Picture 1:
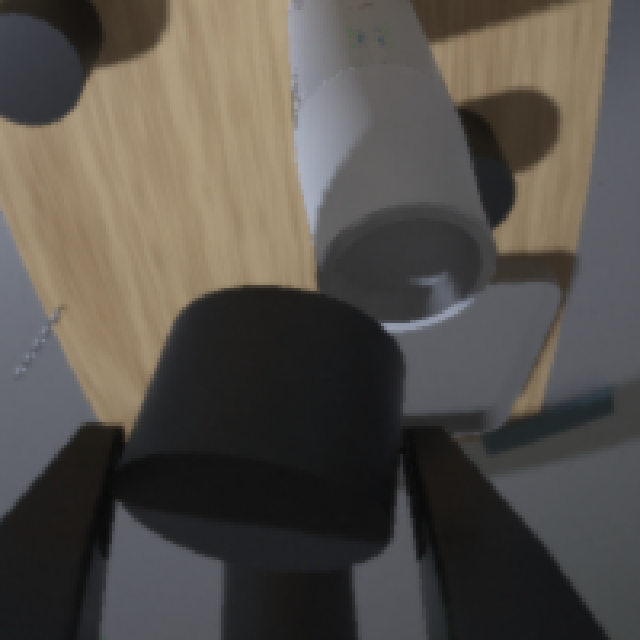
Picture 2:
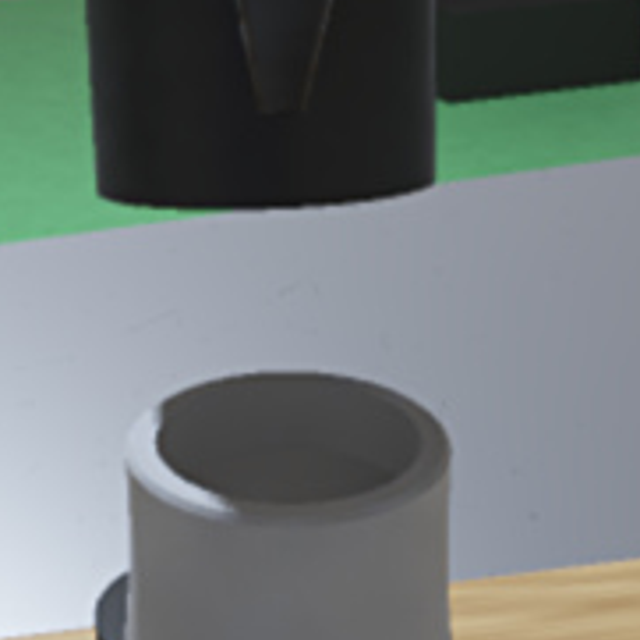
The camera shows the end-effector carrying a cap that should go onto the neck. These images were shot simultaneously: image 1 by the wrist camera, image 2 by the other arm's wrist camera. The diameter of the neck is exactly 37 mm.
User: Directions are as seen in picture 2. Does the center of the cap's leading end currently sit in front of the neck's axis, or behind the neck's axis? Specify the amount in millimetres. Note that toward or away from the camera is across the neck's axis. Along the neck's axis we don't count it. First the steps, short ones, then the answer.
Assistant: Picture 2: leading end at (265, 186), neck at (287, 437)
Picture 1: leading end at (285, 363), neck at (408, 274)
Let g be the gap along the axis, d the offset away from picture 2's camera, and s the offset to the right in picture 2
s ≈ -2.4 mm
In picture 2 it looks 30.6 mm out along the axis: 0.89 g + 0.46 d = 30.6
In picture 1 it looks -24.0 mm across the axis (right is positive): -0.94 d + 0.35 s = -24.0
Solving: g = 21.6 mm, d = 24.6 mm
So: behind, 24.6 mm
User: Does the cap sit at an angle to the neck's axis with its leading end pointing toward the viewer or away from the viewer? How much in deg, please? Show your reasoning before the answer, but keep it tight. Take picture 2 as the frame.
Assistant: If it were straight, the cap would be seen about 72° from end-on
It's seen about 83° from end-on
Its back end leans 83 - 72 = 11° away from the viewer, so its leading end points toward the viewer
So: toward, 11 degrees
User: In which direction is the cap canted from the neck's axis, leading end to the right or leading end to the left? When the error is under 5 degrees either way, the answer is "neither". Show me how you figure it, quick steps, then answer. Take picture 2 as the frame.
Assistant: Leading end at (265, 186)
10 mm back along its center line: (262, 104)
If it were straight, that would be at (265, 106)
The difference has a component of 2.4 px to the left
At about 8.25 px/mm, that's 2.4 / 8.25 = 0.3 mm
Its back end leans asin(0.3 / 10) = 2° that way, so its leading end points to the right
So: neither
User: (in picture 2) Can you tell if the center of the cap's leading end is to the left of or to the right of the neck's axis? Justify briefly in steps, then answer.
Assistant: Leading end at (265, 186), neck at (287, 437)
Gap along the axis ≈ 21.7 mm
Pushed straight on, it lands at (267, 347)
Its miss has a component of 20.1 px to the left
Scale that way ≈ 8.26 px/mm
Offset = 20.1 / 8.26 = 2.4 mm
So: left
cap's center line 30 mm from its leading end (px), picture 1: (251, 512)
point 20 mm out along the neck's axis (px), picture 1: (425, 351)
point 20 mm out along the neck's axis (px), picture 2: (287, 272)
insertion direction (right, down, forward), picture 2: [0.02, 0.92, 0.38]
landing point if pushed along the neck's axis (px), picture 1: (283, 278)
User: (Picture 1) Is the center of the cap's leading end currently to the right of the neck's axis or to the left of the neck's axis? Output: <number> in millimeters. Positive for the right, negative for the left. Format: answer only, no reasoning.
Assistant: -24.6
